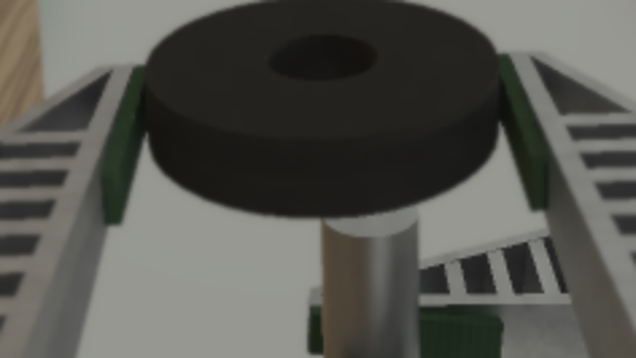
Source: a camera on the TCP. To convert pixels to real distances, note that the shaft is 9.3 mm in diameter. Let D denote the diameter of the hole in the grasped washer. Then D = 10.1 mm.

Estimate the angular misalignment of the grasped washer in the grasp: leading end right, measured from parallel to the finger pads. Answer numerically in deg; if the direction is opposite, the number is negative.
-0.1
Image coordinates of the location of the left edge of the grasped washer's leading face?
(150, 132)
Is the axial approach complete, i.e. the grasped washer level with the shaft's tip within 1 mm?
No
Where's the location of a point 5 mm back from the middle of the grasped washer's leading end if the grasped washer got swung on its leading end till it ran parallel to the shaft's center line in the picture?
(322, 76)
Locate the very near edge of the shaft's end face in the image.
(370, 237)
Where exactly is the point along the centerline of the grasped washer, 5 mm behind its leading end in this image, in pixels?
(322, 76)
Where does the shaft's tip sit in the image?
(369, 210)
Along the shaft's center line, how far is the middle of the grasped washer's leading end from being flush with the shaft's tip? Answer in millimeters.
11 mm
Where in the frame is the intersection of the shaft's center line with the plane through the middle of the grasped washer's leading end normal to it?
(368, 105)
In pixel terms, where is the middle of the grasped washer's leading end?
(323, 128)
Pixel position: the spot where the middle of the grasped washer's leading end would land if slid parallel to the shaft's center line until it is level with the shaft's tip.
(325, 238)
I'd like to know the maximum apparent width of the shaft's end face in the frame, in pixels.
98 px
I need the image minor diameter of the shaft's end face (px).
51 px
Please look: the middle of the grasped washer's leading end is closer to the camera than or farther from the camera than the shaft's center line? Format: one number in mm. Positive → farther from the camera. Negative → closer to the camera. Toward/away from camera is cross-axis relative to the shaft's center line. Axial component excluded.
-5
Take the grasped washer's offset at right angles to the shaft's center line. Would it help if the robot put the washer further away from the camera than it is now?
Yes
